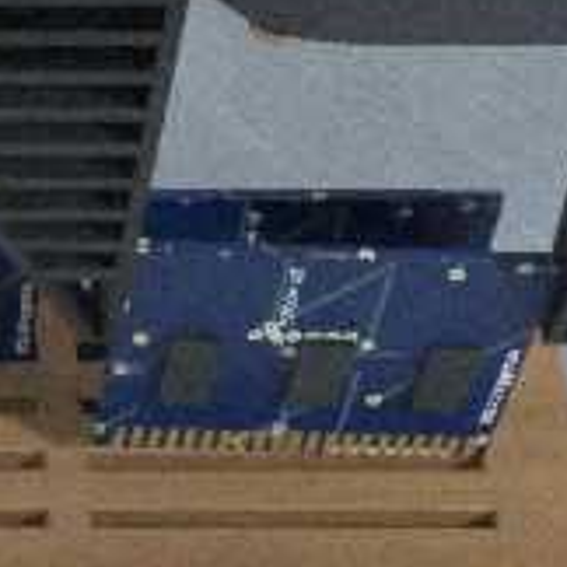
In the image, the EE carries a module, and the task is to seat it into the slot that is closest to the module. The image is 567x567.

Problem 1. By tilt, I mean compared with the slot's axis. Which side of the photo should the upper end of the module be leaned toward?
The left.
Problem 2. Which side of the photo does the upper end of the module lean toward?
The right.
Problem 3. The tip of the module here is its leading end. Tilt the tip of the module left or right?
Right
